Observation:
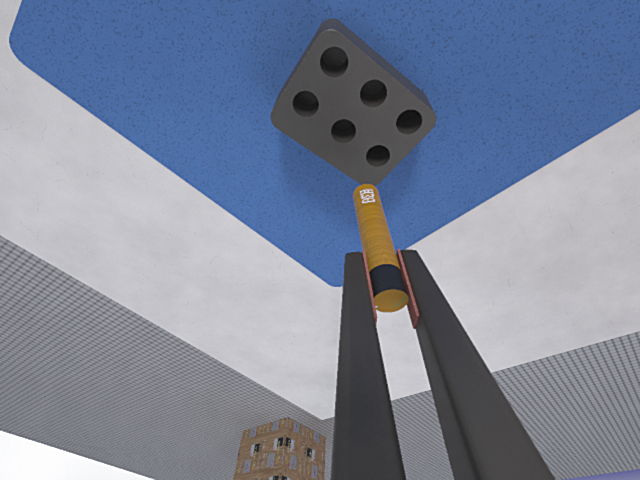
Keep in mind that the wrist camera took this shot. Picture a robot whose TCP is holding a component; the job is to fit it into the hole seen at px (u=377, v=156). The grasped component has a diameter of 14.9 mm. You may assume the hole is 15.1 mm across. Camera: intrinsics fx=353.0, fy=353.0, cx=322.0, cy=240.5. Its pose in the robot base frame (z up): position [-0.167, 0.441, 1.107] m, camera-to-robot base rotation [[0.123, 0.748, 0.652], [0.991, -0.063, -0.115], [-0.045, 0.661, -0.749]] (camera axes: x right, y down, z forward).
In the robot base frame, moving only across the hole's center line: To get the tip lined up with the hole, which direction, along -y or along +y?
+y

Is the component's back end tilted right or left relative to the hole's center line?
right

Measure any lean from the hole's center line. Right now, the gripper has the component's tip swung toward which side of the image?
Left

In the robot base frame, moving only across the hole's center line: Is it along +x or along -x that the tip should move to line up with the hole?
-x
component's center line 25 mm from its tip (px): (371, 221)
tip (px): (365, 194)

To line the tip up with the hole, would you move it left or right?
right
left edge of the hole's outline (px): (365, 158)
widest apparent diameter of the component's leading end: 26 px
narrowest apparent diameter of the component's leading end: 21 px

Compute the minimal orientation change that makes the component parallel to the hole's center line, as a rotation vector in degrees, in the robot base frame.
[5, 0, 0]

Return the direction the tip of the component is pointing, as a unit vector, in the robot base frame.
[-0.01, -0.08, -1.00]
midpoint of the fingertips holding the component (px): (380, 256)

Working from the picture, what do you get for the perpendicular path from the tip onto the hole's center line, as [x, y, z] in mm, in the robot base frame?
[-7.5, 9.5, 0.0]
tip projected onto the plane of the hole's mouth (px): (363, 167)

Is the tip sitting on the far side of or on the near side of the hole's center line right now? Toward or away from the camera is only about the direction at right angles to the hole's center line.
far side

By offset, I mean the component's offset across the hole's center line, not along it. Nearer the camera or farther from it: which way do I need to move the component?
Nearer the camera.
